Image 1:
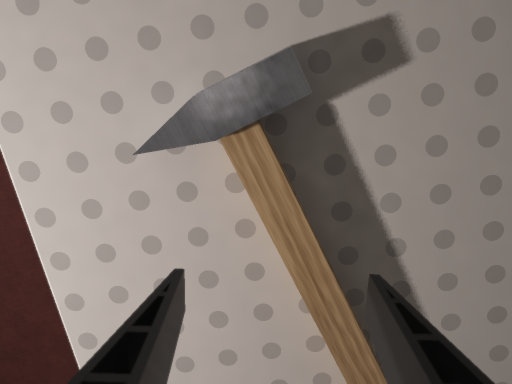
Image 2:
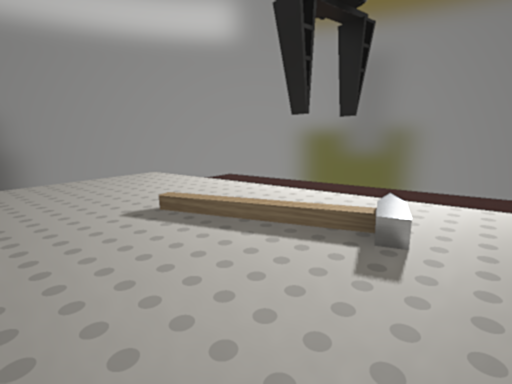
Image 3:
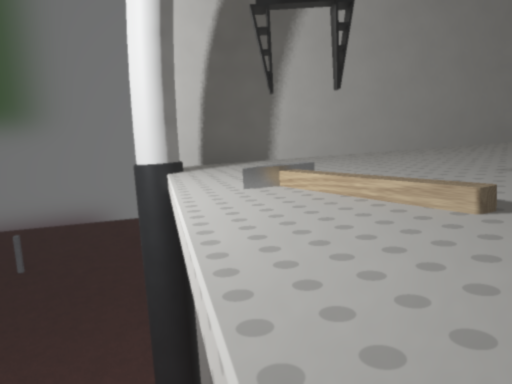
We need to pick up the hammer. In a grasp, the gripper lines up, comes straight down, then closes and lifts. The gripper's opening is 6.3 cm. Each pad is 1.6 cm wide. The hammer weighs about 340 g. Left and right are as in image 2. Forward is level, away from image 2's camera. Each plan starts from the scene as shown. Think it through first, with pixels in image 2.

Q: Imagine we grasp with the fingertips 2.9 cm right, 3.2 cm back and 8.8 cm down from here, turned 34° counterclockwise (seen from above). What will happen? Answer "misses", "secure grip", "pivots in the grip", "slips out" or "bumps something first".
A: Open fingertips: (369, 233) and (364, 211)
Their height above the table: 1.1 cm
Way in: clear.
The fingers overlap it by 1.2 cm from their tips.
Width at the pads: 5.1 cm
Once gripped, the pads press on it about 5° from head-on.
Weight: about 340 g
Center of mass: (366, 217), 1.1 cm horizontally from the middle of where it's gripped
The pads can hold that.
Answer: secure grip

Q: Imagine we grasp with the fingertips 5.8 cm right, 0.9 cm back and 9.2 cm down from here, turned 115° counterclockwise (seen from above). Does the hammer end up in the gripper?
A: Open fingertips: (352, 213) and (428, 220)
Their height above the table: 0.7 cm
Way in: clear.
The fingers overlap it by 1.6 cm from their tips.
Width at the pads: 2.3 cm
Once gripped, the pads press on it head-on.
Weight: about 340 g
Center of mass: (366, 217), 3.0 cm horizontally from the middle of where it's gripped
The pads can hold that.
Answer: Yes.

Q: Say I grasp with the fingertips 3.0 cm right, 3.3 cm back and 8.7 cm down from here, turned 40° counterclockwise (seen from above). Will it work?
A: Open fingertips: (376, 232) and (362, 209)
Their height above the table: 1.2 cm
Way in: clear.
The fingers overlap it by 1.1 cm from their tips.
Width at the pads: 5.3 cm
Once gripped, the pads press on it about 10° from head-on.
Weight: about 340 g
Center of mass: (366, 217), 1.2 cm horizontally from the middle of where it's gripped
The pads can hold that.
Answer: Yes.

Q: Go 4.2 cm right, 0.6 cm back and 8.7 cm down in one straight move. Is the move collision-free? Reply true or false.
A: Path of the gripper's tip: (325, 115) to (370, 210)
Height above the table: 9.9 cm to 1.2 cm
After 8.6 cm, a finger hits the hammer at (391, 196).
Answer: false

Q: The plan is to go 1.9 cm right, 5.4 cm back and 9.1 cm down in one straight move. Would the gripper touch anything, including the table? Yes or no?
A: Path of the gripper's tip: (325, 115) to (365, 233)
Height above the table: 9.9 cm to 0.8 cm
After 9.1 cm, a finger hits the hammer at (390, 206).
Answer: Yes

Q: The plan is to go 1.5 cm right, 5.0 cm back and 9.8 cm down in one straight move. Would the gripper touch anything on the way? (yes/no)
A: Path of the gripper's tip: (325, 115) to (357, 241)
Height above the table: 9.9 cm to 0.1 cm
After 8.6 cm, a finger hits the hammer at (381, 204).
Answer: yes
